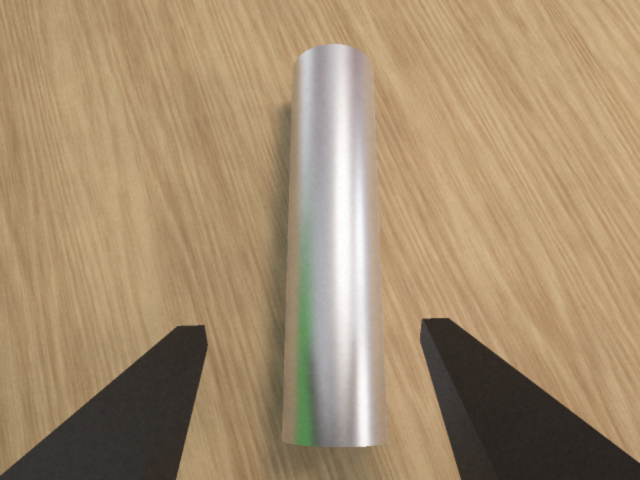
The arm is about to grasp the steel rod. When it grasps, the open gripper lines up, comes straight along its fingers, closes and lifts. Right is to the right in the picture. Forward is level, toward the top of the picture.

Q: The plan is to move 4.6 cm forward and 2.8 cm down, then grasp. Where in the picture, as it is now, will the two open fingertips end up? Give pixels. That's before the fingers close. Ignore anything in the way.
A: (236, 204) and (391, 200)

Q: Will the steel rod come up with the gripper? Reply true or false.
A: true
